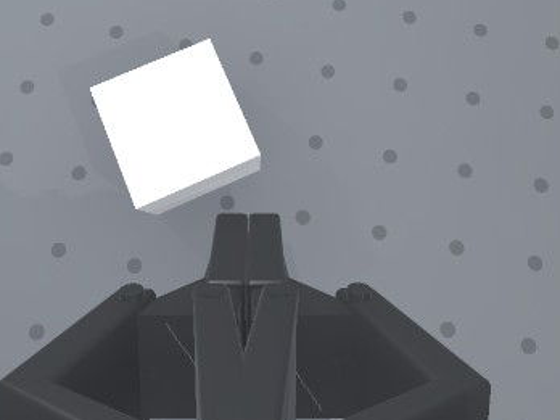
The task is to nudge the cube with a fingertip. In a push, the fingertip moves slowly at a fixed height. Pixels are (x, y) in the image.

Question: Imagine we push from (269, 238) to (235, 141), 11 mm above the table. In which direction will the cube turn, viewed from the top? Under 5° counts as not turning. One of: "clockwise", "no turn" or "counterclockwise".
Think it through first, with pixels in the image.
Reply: In the image, it goes mostly up.
The center of mass is at (181, 132).
The push's line passes right of the center of mass.
Pushing up, right of the center of mass, turns it counterclockwise.
Answer: counterclockwise
